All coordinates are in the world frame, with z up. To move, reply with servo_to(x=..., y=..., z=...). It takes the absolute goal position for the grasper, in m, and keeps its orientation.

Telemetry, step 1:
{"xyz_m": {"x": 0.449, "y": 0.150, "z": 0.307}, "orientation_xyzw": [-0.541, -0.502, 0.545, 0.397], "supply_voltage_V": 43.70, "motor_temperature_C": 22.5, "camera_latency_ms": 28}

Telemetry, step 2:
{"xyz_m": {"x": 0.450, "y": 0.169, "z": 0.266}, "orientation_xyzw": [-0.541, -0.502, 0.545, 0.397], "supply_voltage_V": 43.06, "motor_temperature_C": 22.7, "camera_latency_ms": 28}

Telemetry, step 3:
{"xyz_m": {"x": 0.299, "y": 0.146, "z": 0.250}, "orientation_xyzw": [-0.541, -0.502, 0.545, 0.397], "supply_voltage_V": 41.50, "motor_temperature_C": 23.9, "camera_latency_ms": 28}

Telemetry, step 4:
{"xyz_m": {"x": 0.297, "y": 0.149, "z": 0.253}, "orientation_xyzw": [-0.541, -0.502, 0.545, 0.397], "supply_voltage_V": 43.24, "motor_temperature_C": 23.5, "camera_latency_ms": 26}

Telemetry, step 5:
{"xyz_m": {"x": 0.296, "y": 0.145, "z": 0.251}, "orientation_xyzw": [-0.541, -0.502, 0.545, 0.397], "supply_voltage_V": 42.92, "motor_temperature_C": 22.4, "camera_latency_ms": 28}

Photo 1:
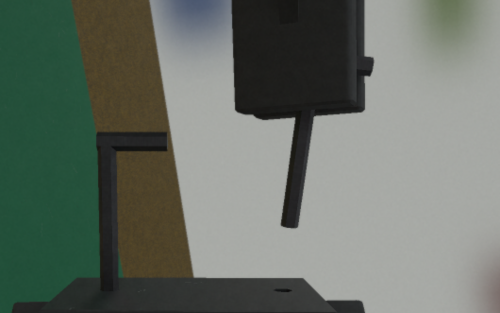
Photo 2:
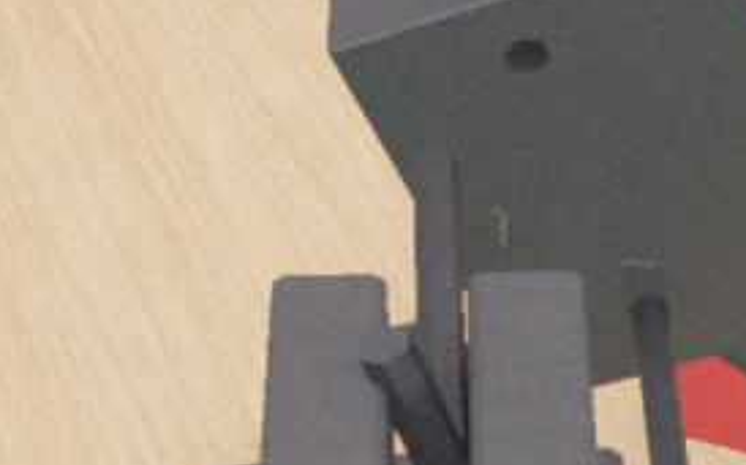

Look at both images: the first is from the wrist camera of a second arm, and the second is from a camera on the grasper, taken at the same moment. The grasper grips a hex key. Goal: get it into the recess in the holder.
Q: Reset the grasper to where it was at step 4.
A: servo_to(x=0.297, y=0.149, z=0.253)
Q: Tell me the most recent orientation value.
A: [-0.541, -0.502, 0.545, 0.397]
